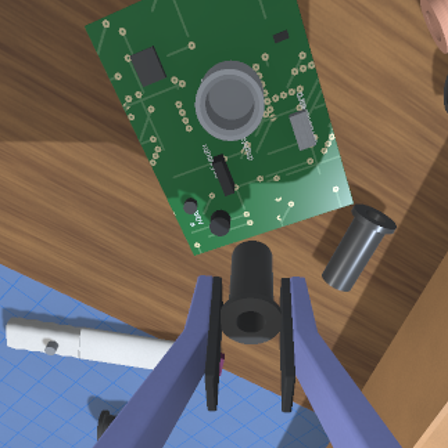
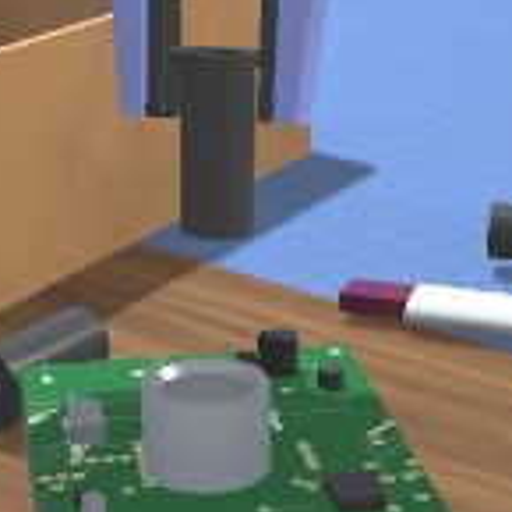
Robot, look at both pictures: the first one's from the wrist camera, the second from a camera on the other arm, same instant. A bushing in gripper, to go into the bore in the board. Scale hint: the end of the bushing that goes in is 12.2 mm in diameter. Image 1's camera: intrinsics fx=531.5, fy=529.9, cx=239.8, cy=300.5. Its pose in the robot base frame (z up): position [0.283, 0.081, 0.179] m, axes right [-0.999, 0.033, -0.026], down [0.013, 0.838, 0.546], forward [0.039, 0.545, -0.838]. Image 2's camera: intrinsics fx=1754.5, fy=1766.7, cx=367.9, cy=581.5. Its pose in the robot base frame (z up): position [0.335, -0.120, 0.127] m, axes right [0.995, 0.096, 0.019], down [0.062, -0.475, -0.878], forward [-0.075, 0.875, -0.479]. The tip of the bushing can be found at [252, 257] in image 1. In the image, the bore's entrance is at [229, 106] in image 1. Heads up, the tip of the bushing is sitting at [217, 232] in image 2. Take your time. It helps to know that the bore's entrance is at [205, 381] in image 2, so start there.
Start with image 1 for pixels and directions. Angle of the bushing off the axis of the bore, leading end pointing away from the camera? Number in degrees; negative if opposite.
-8
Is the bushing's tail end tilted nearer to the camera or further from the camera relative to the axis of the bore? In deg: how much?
further, 8 degrees
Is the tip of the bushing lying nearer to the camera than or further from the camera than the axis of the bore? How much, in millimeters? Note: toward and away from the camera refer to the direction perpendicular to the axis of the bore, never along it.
further, 41.1 mm
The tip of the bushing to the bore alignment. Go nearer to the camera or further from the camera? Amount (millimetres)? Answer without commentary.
nearer, 41.1 mm
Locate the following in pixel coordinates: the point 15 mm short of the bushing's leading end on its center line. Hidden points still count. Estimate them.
[251, 288]
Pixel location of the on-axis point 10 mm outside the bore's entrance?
[228, 115]
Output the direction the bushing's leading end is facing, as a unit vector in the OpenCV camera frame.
[0.03, -0.65, 0.76]
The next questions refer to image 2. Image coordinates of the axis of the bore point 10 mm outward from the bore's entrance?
[203, 315]
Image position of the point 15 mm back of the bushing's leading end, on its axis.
[217, 138]
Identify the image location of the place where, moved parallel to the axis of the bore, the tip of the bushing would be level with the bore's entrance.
[218, 284]
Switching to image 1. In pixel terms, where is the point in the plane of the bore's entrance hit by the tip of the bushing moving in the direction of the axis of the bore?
[252, 243]
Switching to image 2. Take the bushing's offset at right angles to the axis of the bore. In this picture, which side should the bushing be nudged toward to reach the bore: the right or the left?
It should be nudged toward the left.
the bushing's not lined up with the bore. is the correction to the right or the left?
to the left
